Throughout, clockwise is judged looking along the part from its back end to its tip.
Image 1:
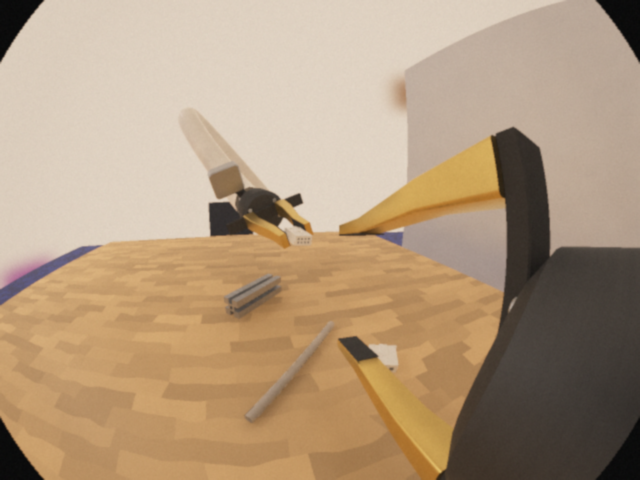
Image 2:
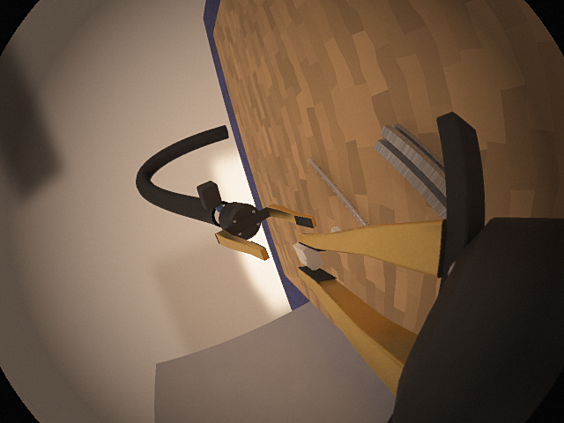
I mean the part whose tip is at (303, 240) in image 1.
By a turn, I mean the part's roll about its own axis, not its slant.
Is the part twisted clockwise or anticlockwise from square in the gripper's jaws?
Anticlockwise

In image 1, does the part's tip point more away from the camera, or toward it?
Toward
